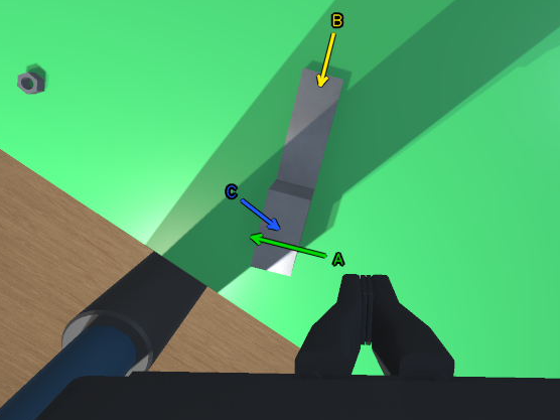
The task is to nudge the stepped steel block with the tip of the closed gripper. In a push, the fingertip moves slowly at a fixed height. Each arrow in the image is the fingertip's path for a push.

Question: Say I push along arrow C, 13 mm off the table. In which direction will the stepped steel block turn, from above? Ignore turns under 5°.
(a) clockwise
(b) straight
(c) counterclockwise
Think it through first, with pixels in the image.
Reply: The push goes from [242, 200] to [277, 228].
In the image, it goes mostly right.
The center of mass is at [290, 200].
The push's line passes below the center of mass.
Pushing right, below the center of mass, turns it counterclockwise.
Answer: c
